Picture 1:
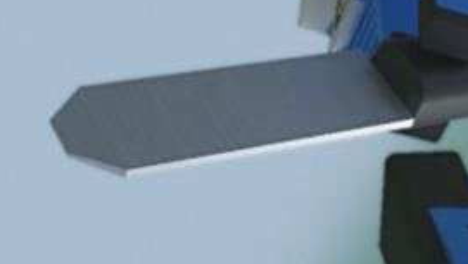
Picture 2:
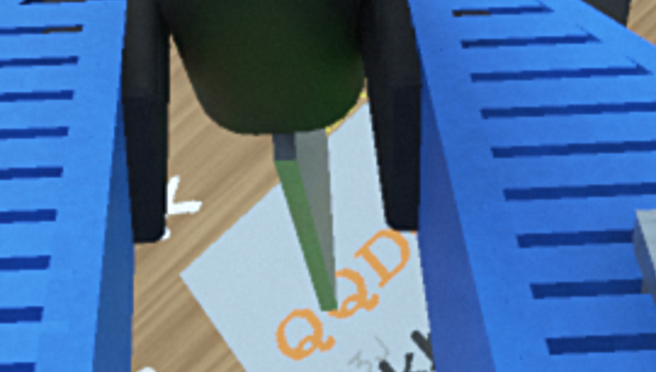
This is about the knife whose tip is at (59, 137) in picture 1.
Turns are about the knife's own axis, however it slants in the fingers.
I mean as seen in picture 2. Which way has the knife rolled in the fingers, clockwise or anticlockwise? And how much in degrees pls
0°
